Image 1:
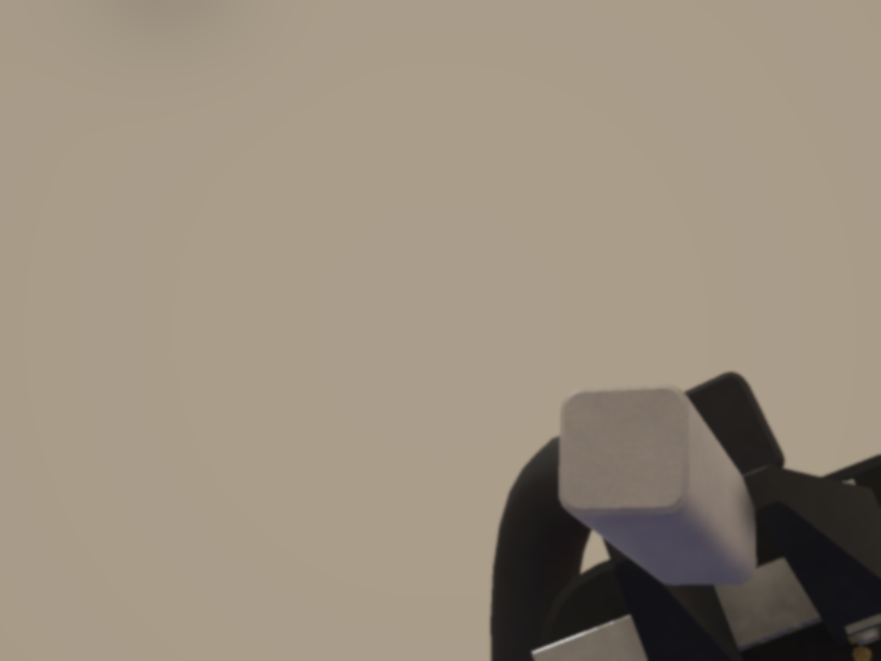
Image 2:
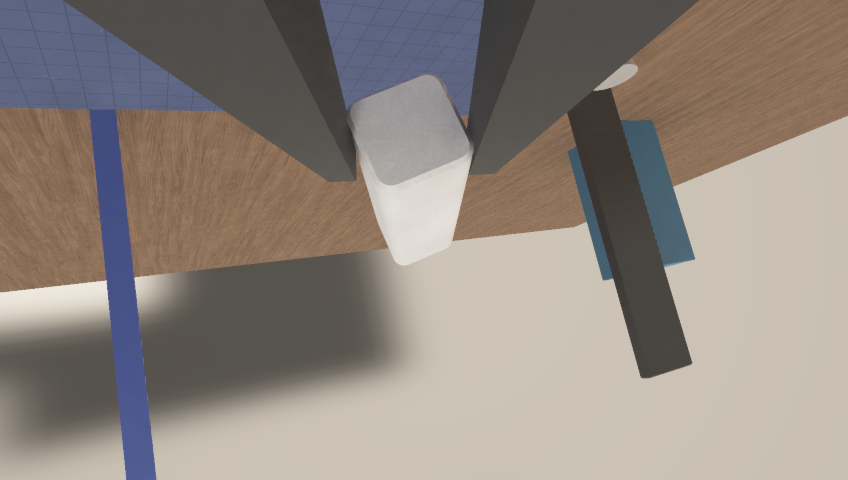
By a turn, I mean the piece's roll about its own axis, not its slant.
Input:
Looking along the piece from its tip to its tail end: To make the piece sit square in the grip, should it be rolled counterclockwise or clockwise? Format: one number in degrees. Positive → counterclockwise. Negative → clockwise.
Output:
+21
